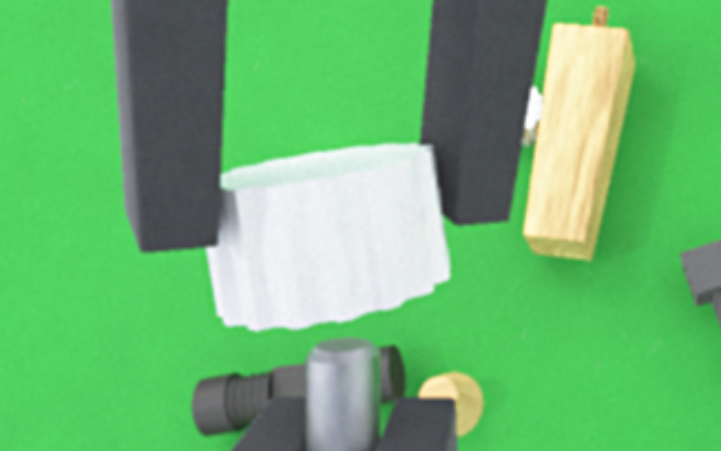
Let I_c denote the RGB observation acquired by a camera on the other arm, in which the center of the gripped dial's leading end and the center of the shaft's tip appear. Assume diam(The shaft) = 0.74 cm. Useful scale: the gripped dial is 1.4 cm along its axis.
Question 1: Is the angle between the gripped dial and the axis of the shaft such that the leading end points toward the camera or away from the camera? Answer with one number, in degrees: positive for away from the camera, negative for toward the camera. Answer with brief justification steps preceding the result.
If it were straight, the gripped dial would be seen about 78° from end-on
It's seen about 76° from end-on
Its tail end leans 78 - 76 = 2° toward the camera, so its leading end points away from the camera
Answer: 2
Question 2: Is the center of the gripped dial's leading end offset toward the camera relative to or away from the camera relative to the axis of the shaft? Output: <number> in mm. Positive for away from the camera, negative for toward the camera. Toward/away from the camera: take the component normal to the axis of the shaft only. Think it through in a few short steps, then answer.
Leading end at (338, 290), shaft at (343, 344)
Gap along the axis ≈ 4.8 mm
Pushed straight on, it lands at (338, 334)
Its miss has a component of 10.6 px away from the camera
Scale that way ≈ 2.41 px/mm
Offset = 10.6 / 2.41 = 4.4 mm
Answer: 4.4
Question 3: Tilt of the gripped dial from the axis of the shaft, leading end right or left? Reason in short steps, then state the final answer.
Leading end at (338, 290)
10 mm back along its center line: (324, 199)
If it were straight, that would be at (337, 197)
The difference has a component of 13.7 px left
At about 9.77 px/mm, that's 13.7 / 9.77 = 1.4 mm
Its tail end leans asin(1.4 / 10) = 8° that way, so its leading end points right
Answer: right
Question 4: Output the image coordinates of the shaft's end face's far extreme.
(343, 337)
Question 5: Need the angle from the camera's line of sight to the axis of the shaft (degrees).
75°
